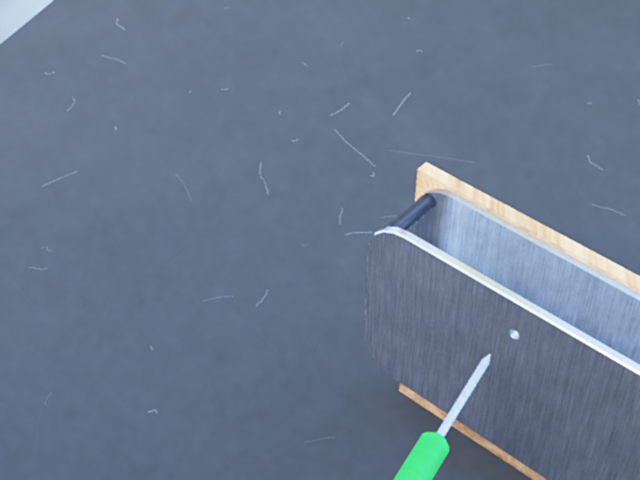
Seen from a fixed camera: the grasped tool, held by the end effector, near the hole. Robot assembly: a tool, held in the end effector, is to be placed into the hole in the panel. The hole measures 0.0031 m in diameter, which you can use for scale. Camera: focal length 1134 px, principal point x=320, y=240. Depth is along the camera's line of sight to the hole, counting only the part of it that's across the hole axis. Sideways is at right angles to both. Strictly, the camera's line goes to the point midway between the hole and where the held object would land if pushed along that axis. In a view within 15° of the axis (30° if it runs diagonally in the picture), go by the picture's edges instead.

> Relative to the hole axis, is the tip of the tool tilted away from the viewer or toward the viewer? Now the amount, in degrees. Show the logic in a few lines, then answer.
Tip at x=490, y=354
30 mm back along its center line: x=440, y=434
If it were straight, that would be at x=420, y=424
The difference has a component of 5.0 px toward the viewer
At about 2.08 px/mm, that's 5.0 / 2.08 = 2.4 mm
Its rear end leans asin(2.4 / 30) = 5° that way, so its tip points away from the viewer
Final answer: 5° away

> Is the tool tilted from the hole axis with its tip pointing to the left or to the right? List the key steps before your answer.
Tip at x=490, y=354
30 mm back along its center line: x=440, y=434
If it were straight, that would be at x=420, y=424
The difference has a component of 21.8 px to the right
At about 4.13 px/mm, that's 21.8 / 4.13 = 5.3 mm
Its rear end leans asin(5.3 / 30) = 10° that way, so its tip points to the left
Final answer: left

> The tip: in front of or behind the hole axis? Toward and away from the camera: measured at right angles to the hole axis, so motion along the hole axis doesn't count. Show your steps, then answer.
Tip at x=490, y=354, hole at x=514, y=334
Gap along the axis ≈ 11.7 mm
Pushed straight in, it lands at x=515, y=329
Its miss has a component of 4.5 px toward the viewer
Scale that way ≈ 2.26 px/mm
Offset = 4.5 / 2.26 = 2.0 mm
Final answer: in front
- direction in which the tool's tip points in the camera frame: [0.50, -0.59, 0.63]
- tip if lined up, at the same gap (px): x=489, y=359
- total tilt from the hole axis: 11°
